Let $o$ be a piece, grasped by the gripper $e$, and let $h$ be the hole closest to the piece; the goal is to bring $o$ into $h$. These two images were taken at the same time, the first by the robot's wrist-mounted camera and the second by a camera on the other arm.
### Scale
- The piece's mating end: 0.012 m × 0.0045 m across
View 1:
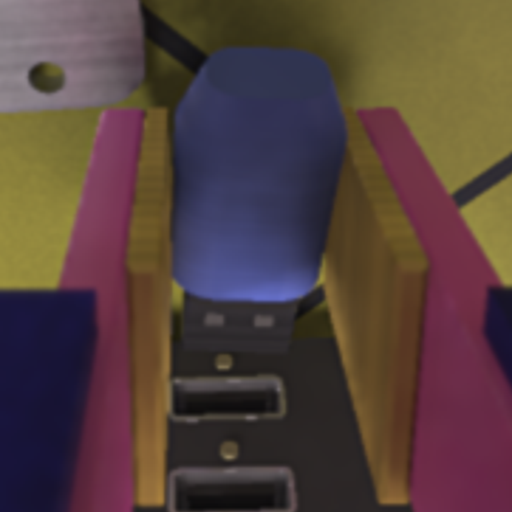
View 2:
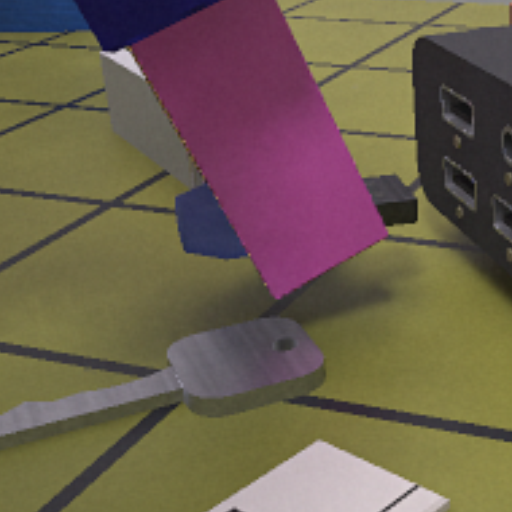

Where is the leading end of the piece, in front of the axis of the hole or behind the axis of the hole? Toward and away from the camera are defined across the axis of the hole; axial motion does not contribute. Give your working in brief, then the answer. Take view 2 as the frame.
View 2: tip at [406, 197], hole at [459, 183]
View 1: tip at [234, 337], hole at [226, 397]
Let g be the gap along the axis, d the offset away from view 2's camera, and s the offset downward in view 2
s ≈ 0.8 mm
In view 2 it looks 9.2 mm out along the axis: 0.93 g + 0.36 d = 9.2
In view 1 it looks 0.7 mm across the axis (right is positive): 0.9 d - 0.44 s = 0.7
Solving: g = 9.4 mm, d = 1.2 mm
=> behind
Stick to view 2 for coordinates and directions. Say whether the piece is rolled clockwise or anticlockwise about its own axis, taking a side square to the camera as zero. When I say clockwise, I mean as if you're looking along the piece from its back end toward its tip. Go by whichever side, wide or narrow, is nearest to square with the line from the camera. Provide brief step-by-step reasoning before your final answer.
Across its tip, its midline runs from [406, 185] to [406, 210]
Square to the camera, that would run from [405, 184] to [408, 211]
So it's rolled about 23° clockwise
=> clockwise
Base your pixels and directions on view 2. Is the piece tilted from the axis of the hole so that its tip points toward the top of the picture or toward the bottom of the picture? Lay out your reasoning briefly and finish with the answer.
Tip at [406, 197]
30 mm back along its center line: [226, 218]
If it were straight, that would be at [229, 230]
The difference has a component of 11.9 px toward the top of the picture
At about 6.3 px/mm, that's 11.9 / 6.3 = 1.9 mm
Its back end leans asin(1.9 / 30) = 4° that way, so its tip points toward the bottom of the picture
=> down
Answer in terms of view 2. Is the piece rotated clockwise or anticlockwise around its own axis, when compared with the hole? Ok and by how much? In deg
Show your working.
Across its tip, its midline runs from [406, 185] to [406, 210]
Matched to the hole, that would run from [406, 185] to [407, 210]
So it's rolled about 1° clockwise
=> clockwise, 1°
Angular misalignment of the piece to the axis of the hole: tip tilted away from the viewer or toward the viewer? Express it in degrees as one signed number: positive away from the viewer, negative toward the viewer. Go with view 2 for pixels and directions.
-2
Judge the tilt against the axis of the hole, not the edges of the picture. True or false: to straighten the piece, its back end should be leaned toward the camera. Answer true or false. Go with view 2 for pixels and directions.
true
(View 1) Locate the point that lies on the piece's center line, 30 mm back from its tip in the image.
[260, 134]
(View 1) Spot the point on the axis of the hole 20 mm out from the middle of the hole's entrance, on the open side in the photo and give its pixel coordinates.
[229, 279]
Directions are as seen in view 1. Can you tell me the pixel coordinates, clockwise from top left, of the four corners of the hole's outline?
[172, 382], [278, 379], [281, 414], [172, 416]
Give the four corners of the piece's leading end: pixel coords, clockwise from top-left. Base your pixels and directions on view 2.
[396, 173], [417, 197], [417, 223], [396, 197]
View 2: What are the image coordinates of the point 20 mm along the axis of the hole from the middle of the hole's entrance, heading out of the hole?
[347, 203]
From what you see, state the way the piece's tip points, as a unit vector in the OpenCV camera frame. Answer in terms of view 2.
[0.93, -0.12, 0.35]
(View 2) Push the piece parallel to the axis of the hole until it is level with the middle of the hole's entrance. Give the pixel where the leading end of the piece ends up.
[457, 188]
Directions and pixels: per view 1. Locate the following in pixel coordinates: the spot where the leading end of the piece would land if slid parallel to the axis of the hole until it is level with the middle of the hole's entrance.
[232, 389]
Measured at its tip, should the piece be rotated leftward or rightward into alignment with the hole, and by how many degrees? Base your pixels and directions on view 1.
Rightward, 3°
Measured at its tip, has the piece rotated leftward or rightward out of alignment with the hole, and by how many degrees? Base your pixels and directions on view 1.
Leftward, 3°
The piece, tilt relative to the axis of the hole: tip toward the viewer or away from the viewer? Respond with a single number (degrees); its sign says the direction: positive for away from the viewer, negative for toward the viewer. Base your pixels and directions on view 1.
2
